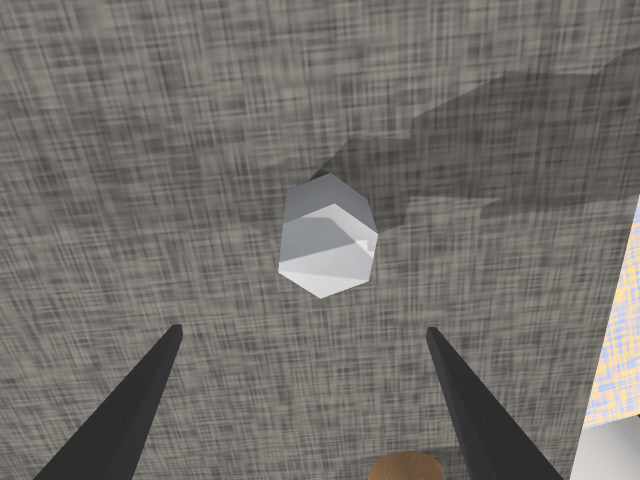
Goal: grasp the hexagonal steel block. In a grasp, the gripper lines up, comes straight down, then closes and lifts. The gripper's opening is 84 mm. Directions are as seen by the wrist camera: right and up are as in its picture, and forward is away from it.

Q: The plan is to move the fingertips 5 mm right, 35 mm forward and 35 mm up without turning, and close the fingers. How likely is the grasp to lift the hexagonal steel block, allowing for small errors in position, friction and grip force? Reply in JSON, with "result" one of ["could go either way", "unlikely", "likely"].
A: {"result": "likely"}

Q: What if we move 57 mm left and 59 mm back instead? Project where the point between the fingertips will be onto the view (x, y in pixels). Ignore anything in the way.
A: (22, 389)

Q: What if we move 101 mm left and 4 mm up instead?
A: (12, 318)

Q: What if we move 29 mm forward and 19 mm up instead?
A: (307, 268)

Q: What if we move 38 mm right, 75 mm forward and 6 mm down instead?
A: (383, 312)
